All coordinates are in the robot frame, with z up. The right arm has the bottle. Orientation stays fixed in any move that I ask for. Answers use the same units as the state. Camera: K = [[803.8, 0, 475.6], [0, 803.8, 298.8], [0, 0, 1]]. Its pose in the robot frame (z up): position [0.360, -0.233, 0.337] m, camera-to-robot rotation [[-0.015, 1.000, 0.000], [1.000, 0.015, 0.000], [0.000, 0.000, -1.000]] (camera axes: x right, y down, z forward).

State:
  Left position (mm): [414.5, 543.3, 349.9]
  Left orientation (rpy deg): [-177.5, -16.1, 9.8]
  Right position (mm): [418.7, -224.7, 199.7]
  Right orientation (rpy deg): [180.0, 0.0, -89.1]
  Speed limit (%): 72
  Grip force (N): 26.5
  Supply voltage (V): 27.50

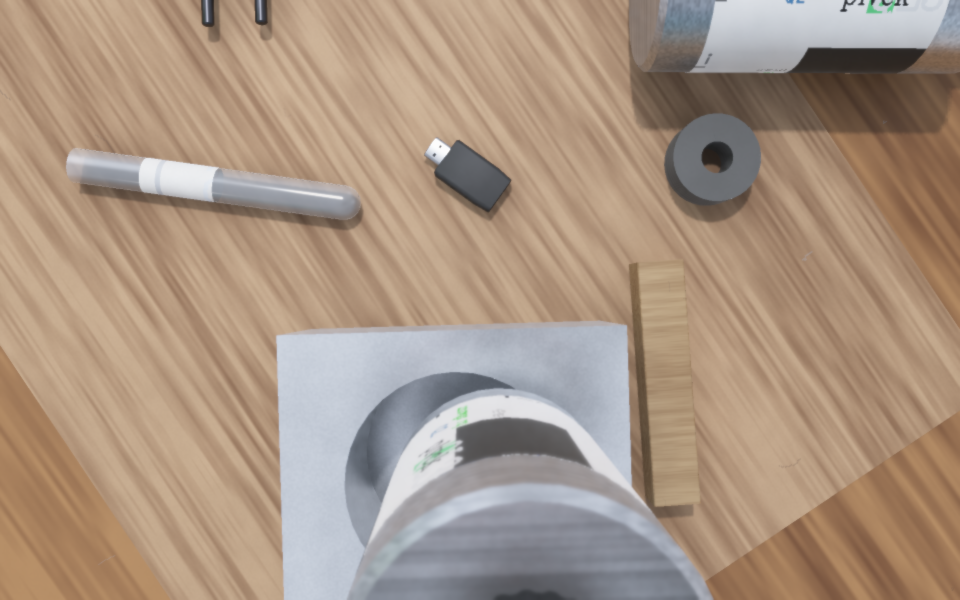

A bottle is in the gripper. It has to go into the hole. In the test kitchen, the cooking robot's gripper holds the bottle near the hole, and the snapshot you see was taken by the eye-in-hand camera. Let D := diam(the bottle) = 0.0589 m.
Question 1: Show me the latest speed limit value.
72%
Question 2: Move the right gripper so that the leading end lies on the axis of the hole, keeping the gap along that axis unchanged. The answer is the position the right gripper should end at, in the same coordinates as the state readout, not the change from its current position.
[420.7, -237.1, 199.7]
